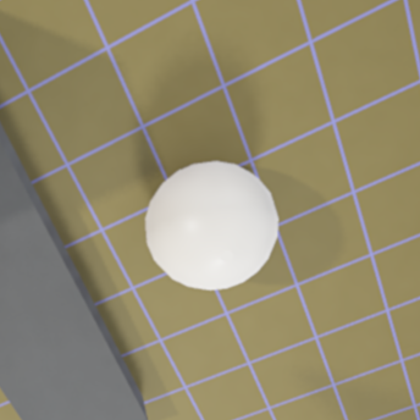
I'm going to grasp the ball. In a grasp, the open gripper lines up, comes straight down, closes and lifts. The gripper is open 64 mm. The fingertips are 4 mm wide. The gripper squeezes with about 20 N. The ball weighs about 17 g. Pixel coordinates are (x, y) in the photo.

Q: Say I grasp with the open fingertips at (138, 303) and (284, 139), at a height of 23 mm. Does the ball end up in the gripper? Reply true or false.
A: true
